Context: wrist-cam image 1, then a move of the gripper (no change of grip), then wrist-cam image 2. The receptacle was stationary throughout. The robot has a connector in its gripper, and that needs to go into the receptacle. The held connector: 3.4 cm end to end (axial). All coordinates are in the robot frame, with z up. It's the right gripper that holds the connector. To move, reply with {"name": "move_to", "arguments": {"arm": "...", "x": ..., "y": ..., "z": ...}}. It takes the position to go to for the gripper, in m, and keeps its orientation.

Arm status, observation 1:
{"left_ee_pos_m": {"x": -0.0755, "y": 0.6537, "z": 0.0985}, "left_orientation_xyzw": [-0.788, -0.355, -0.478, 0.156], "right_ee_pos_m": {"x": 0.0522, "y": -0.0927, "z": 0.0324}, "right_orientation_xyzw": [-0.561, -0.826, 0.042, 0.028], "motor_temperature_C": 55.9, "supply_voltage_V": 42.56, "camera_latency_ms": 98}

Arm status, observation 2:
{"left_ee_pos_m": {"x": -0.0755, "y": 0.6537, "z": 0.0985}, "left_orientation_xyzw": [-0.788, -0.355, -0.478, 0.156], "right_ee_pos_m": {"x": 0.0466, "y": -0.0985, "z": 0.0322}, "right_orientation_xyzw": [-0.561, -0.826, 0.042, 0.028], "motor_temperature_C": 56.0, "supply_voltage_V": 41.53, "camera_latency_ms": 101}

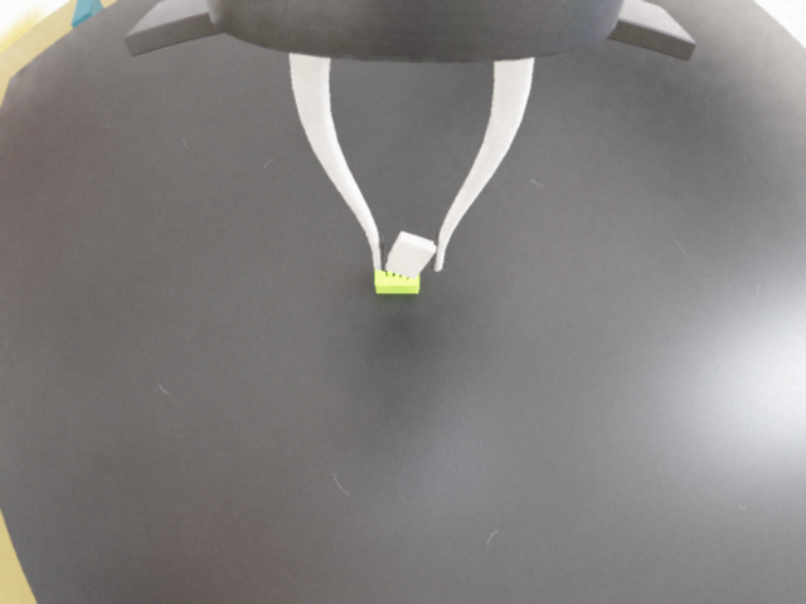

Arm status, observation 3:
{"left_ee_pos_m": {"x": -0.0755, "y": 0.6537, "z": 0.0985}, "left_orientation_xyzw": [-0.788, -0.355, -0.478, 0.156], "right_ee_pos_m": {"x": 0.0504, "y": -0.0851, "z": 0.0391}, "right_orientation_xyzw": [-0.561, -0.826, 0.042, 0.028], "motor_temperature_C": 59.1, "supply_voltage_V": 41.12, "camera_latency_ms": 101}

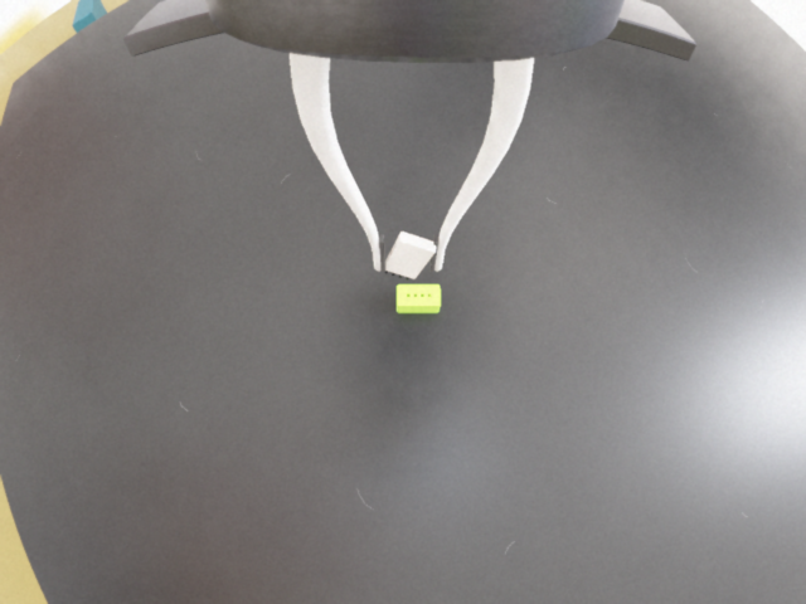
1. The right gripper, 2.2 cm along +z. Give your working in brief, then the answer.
Now at {"x": 0.0504, "y": -0.0851, "z": 0.0391}
Move by {"x": 0.0000, "y": 0.0000, "z": 0.0220}
x: 0.0504 + 0.0000 = 0.0504
y: -0.0851 + 0.0000 = -0.0851
z: 0.0391 + 0.0220 = 0.0611
=> {"name": "move_to", "arguments": {"arm": "right", "x": 0.0504, "y": -0.0851, "z": 0.0611}}
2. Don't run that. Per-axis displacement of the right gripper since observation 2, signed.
{"x": 0.0038, "y": 0.0134, "z": 0.0069}
